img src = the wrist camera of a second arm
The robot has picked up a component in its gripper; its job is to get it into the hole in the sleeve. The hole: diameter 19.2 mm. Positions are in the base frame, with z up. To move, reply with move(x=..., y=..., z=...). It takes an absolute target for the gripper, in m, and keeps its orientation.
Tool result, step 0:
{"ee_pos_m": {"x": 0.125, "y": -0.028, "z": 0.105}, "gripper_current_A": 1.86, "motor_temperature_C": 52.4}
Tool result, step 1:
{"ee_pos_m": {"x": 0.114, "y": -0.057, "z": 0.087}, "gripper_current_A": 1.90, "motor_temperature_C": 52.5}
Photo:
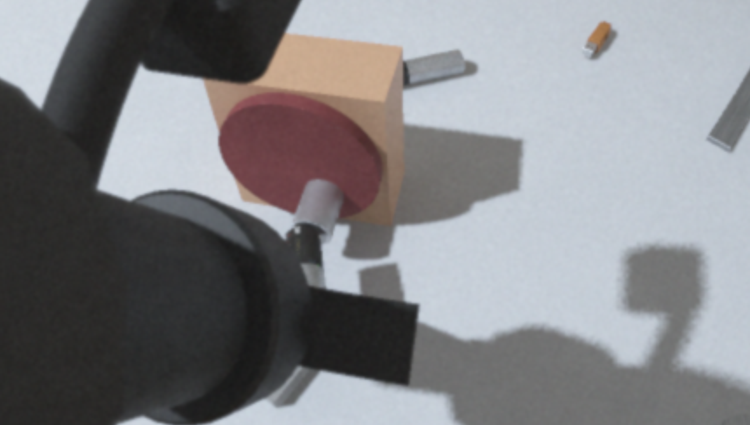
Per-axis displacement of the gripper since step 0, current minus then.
{"x": -0.011, "y": -0.029, "z": -0.018}
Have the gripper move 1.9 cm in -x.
move(x=0.095, y=-0.057, z=0.087)
